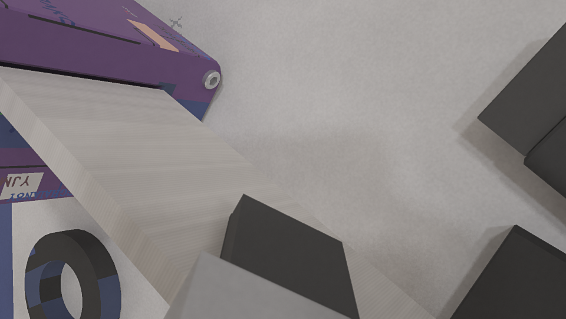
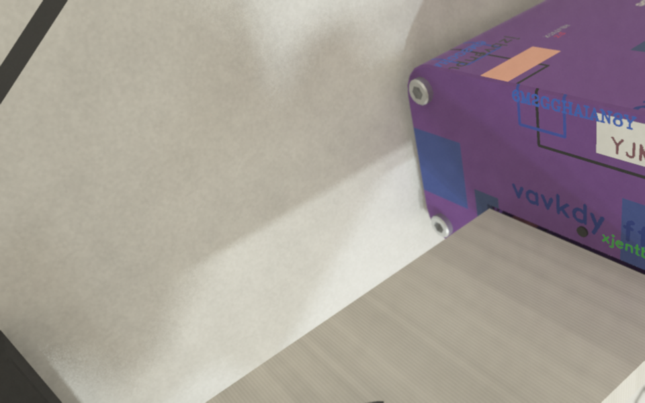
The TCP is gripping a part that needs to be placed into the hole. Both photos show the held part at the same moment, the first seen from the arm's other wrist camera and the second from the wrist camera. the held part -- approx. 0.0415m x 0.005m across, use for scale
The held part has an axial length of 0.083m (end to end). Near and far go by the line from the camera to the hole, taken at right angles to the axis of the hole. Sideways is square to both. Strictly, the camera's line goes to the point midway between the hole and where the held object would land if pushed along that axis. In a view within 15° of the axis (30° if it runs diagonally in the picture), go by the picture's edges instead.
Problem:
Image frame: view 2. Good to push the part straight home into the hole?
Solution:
Yes. It's lined up and straight, so slide it straight in.
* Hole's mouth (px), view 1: (87, 87)
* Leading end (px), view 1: (87, 89)
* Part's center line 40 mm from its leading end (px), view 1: (207, 202)
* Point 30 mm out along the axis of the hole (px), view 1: (172, 168)
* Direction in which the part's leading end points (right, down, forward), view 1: [-0.71, -0.57, 0.41]
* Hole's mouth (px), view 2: (583, 259)
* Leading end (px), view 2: (582, 258)
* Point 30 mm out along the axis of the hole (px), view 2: (463, 355)
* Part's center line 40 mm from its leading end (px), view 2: (415, 392)
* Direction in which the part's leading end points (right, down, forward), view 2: [0.79, -0.47, 0.39]
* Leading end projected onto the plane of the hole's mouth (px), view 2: (583, 258)
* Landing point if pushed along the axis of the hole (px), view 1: (87, 88)
